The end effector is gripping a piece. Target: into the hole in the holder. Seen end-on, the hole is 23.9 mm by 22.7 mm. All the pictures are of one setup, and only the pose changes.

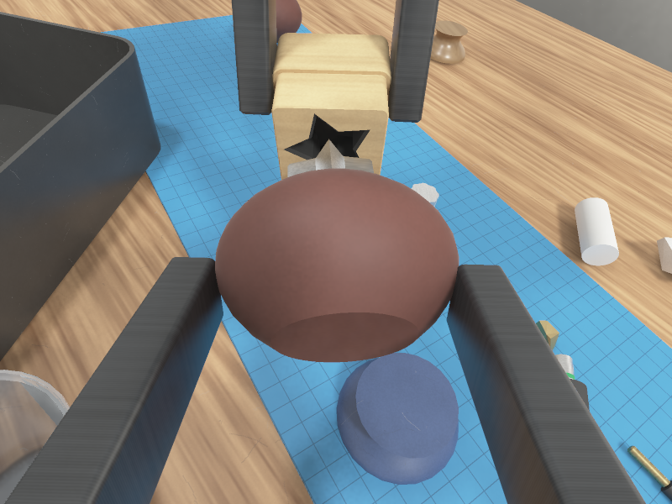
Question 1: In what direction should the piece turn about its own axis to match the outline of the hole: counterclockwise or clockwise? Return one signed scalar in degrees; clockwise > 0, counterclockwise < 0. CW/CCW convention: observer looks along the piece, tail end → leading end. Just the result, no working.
-16.7
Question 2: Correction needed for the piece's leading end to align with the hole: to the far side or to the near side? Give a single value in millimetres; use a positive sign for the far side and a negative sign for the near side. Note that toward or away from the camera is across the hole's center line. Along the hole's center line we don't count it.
+4
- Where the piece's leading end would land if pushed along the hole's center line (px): [331, 141]
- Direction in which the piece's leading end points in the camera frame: [-0.08, -0.84, 0.54]

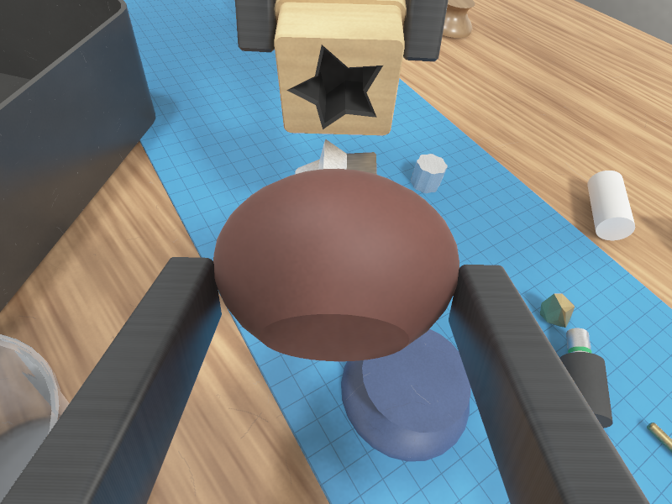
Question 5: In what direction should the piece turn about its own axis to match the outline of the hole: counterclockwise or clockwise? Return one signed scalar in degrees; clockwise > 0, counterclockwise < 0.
+0.3
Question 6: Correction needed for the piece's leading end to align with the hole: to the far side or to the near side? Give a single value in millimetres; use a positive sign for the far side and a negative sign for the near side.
-13
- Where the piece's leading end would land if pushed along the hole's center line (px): [339, 127]
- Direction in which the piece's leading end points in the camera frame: [0.02, -0.85, 0.53]

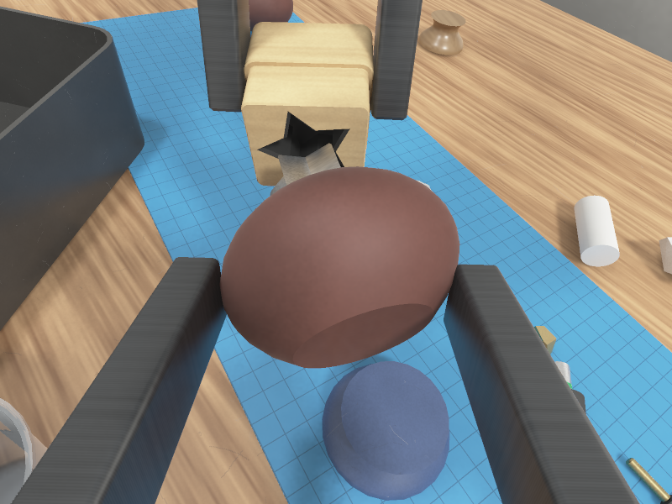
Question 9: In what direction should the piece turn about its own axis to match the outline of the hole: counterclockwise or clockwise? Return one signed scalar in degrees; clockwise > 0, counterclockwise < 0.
+20.5
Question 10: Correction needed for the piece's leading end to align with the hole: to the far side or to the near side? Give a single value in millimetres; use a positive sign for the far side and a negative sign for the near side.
-3
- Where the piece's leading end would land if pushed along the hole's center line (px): [308, 158]
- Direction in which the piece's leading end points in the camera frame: [-0.28, -0.81, 0.51]

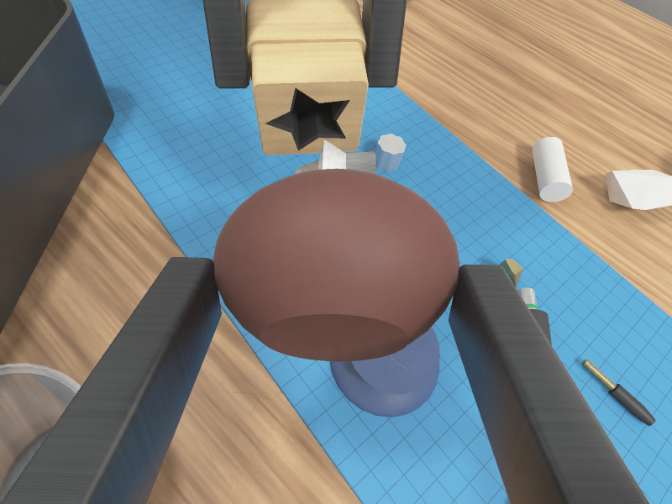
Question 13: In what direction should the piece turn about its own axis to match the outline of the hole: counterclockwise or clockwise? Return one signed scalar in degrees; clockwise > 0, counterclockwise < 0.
+3.3
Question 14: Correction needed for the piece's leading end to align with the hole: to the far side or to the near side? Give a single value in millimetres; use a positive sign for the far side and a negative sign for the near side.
+3
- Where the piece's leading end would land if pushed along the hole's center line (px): [331, 112]
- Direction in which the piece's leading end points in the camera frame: [0.02, -0.85, 0.53]

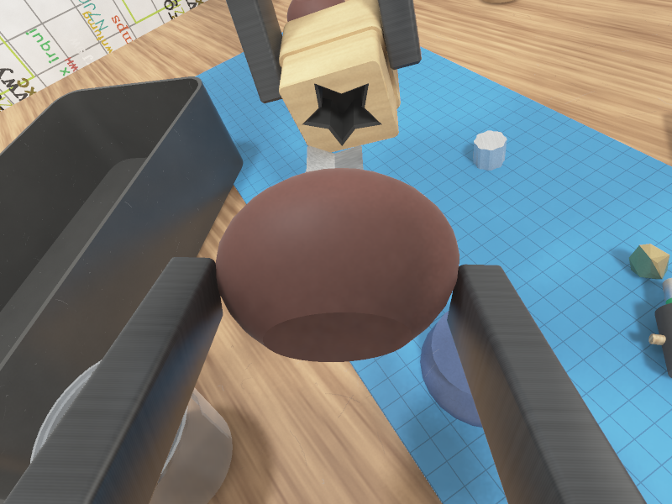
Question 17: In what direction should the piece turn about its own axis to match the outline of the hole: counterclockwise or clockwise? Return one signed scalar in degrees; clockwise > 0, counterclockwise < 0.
-1.0
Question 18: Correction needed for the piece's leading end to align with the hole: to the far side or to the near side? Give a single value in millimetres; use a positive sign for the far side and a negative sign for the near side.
+5
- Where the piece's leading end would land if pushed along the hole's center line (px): [336, 101]
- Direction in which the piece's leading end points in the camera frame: [-0.01, -0.84, 0.54]
